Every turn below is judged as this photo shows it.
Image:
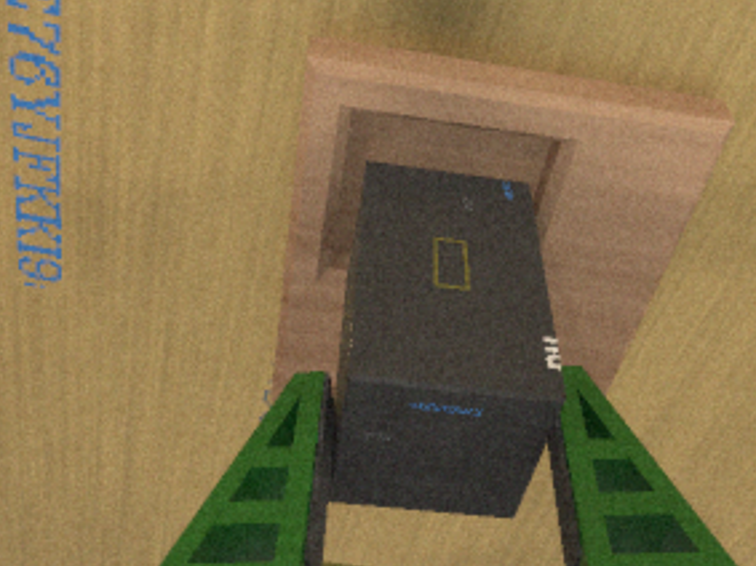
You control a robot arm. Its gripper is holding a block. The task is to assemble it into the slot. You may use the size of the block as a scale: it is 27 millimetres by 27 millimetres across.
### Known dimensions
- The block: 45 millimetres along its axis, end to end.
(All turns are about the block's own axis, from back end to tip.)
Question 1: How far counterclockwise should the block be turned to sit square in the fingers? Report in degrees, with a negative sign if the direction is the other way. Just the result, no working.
12
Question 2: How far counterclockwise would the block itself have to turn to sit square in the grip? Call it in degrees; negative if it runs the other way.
12
